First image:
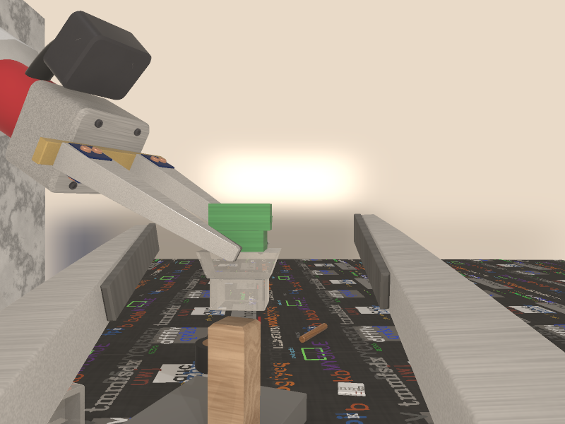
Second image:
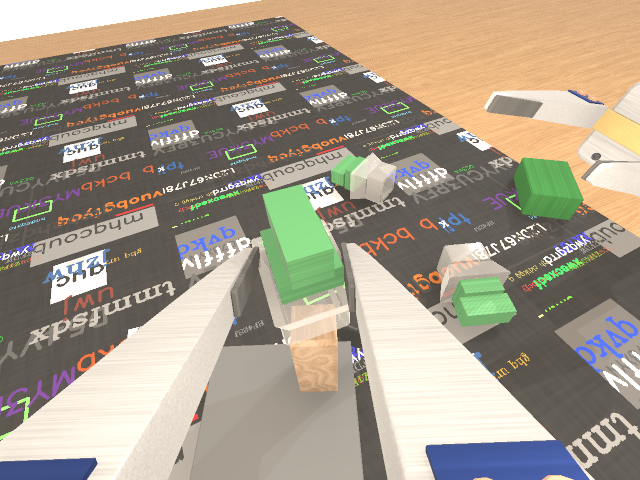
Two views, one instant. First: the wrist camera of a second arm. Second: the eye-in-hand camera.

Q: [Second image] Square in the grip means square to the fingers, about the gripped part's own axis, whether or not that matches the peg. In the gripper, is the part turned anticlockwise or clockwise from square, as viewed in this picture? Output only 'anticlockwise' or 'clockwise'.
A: anticlockwise
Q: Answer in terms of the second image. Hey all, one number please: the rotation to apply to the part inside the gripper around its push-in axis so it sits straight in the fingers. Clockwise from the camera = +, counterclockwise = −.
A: 18°
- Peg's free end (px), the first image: (235, 321)
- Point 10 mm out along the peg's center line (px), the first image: (235, 302)
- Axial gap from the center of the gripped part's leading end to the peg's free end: 8.6 mm
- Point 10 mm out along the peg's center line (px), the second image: (312, 311)
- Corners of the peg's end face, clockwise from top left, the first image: (213, 323), (228, 316), (255, 319), (242, 326)
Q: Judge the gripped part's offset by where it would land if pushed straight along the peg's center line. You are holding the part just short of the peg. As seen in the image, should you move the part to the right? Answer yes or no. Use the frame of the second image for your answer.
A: Yes
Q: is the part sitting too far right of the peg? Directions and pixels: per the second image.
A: no
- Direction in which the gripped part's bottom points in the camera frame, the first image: [0.00, 1.00, 0.00]
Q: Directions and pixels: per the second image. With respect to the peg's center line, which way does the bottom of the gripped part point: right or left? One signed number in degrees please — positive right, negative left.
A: 1
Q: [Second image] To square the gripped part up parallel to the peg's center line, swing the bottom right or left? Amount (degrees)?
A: Left, 1°
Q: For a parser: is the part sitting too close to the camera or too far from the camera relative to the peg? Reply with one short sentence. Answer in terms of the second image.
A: It is too far from the camera.
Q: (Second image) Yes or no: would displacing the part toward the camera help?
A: Yes
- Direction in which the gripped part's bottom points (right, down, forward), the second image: [0.06, 0.67, 0.74]
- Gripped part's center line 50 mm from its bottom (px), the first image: (240, 212)
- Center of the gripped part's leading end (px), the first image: (240, 305)
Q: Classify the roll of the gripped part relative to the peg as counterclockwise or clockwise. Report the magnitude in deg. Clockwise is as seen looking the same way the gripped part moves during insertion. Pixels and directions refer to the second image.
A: Counterclockwise, 18°
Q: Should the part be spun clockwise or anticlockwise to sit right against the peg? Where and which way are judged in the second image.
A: clockwise
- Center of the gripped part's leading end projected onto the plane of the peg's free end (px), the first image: (240, 321)
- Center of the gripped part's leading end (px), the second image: (309, 307)
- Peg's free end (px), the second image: (313, 322)
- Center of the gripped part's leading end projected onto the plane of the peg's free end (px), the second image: (310, 317)
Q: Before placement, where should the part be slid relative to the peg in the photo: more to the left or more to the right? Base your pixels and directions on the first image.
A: It should be slid more to the left.
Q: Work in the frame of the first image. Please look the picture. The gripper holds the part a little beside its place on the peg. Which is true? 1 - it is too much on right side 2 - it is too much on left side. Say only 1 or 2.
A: 1
